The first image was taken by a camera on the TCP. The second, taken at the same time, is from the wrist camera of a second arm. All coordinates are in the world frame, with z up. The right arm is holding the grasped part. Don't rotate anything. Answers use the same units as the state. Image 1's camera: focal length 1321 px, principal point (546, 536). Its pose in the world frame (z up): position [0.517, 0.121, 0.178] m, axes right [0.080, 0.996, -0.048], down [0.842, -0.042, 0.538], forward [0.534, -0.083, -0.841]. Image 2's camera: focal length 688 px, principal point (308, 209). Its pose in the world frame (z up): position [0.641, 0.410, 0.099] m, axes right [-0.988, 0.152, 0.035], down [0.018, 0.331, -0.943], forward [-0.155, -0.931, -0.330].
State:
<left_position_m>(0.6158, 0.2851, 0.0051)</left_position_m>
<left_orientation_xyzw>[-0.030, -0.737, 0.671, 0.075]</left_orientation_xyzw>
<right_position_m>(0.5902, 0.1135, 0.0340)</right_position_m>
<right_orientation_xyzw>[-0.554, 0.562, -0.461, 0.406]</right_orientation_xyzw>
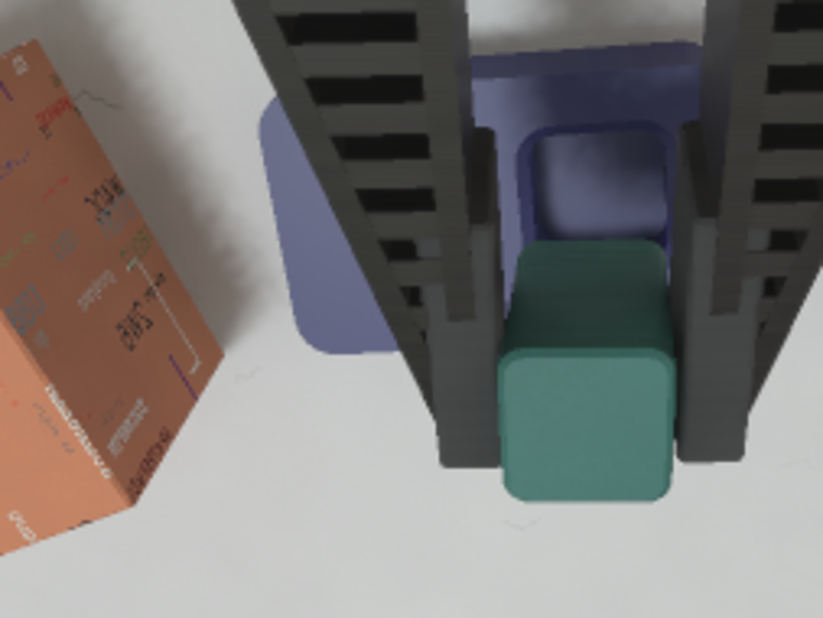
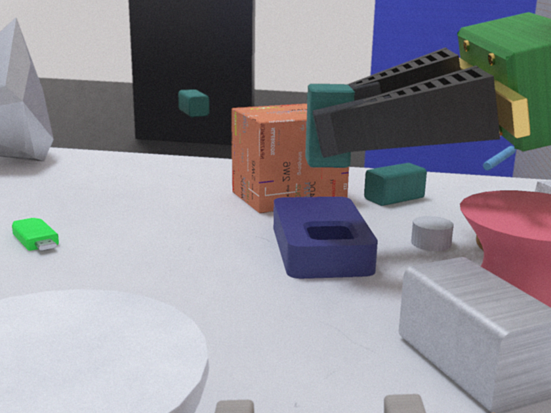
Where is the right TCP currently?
(0.5902, 0.1135, 0.0340)
